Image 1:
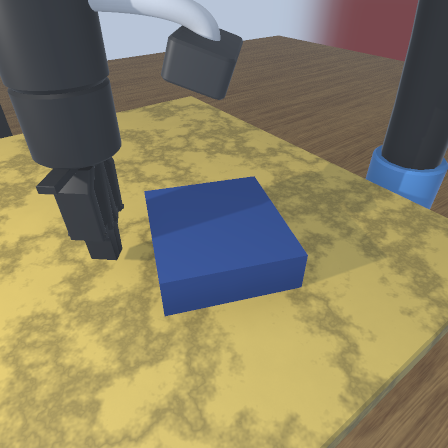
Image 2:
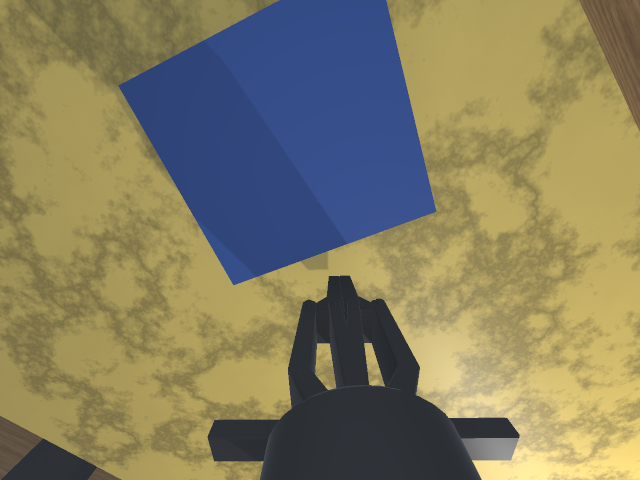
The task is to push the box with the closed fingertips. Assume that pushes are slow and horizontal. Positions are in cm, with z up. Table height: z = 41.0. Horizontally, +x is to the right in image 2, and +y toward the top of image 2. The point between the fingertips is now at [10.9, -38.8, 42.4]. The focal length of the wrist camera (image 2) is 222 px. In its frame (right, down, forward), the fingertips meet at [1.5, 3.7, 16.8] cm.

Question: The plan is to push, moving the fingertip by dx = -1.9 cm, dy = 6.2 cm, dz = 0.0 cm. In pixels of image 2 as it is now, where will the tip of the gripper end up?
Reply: [313, 208]

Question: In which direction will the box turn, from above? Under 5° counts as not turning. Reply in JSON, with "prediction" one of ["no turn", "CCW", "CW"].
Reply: {"prediction": "no turn"}
